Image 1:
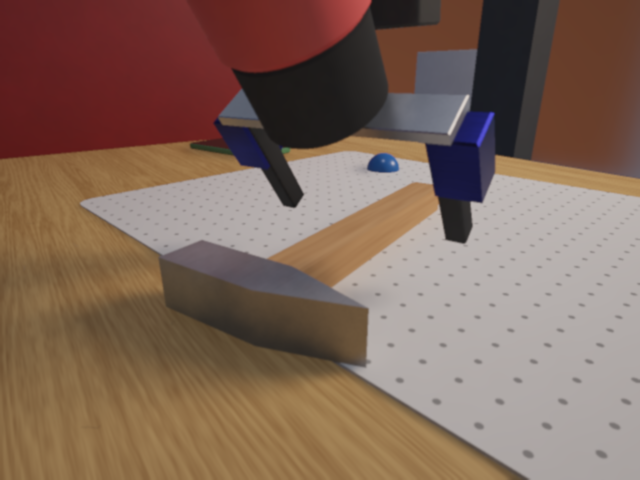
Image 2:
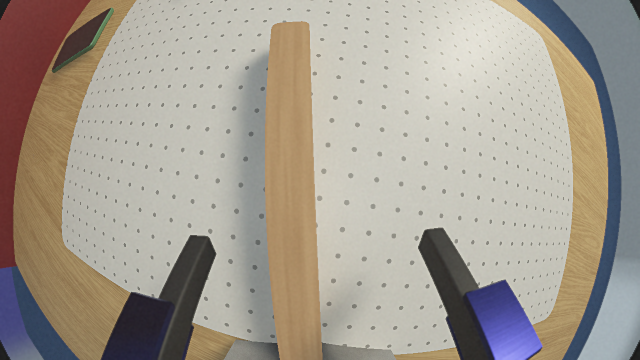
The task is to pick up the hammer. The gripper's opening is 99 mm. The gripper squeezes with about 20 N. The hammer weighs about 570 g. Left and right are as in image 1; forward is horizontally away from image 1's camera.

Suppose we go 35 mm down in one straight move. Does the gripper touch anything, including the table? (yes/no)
yes
